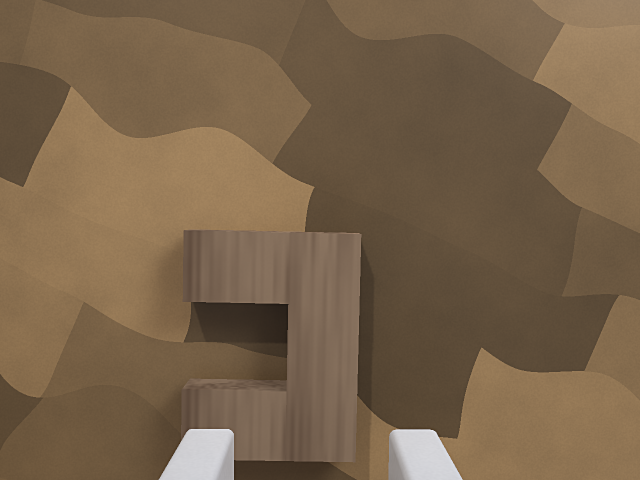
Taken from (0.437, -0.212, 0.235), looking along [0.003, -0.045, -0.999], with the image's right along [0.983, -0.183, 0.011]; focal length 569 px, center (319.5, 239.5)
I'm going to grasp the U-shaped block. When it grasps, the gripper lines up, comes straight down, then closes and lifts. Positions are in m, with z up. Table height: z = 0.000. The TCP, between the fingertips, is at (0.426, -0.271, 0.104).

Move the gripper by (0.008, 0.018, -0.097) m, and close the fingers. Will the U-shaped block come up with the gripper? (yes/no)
no

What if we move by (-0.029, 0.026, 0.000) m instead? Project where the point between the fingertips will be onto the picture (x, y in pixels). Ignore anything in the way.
(169, 383)

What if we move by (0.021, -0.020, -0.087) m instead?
(374, 408)
